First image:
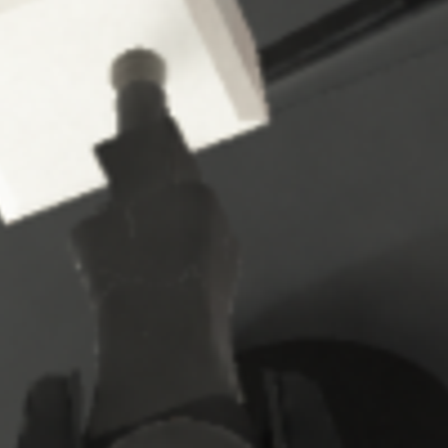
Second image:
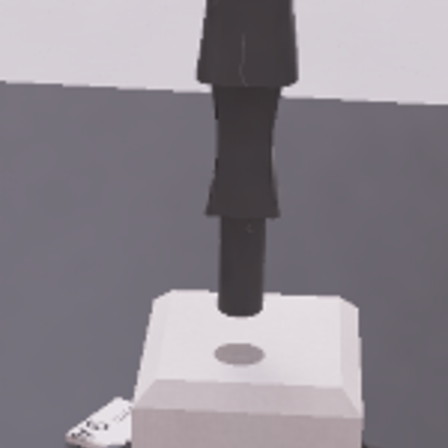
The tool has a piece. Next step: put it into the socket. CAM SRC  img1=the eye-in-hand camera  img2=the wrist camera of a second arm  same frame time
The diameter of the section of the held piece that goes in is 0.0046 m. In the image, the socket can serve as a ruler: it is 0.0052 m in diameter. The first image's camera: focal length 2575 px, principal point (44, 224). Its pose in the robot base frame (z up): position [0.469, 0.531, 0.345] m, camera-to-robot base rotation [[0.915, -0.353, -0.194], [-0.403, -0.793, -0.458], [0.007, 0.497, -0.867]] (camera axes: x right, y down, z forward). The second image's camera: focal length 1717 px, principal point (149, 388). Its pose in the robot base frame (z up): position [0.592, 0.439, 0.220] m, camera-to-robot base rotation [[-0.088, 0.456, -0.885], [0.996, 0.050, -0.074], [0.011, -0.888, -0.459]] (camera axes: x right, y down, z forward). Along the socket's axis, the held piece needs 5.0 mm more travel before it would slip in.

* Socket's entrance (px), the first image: (138, 74)
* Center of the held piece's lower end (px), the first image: (141, 101)
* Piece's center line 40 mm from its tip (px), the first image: (165, 358)
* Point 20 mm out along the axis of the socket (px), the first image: (148, 187)
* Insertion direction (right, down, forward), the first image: [-0.01, -0.50, 0.87]
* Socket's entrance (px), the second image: (239, 354)
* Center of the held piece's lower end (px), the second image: (240, 308)
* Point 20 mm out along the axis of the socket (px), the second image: (245, 164)
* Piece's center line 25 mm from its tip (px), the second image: (248, 61)
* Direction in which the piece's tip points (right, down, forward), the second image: [0.00, 0.89, 0.46]
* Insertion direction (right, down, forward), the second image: [-0.01, 0.89, 0.46]
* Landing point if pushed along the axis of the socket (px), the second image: (238, 354)
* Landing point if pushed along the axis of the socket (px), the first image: (139, 75)
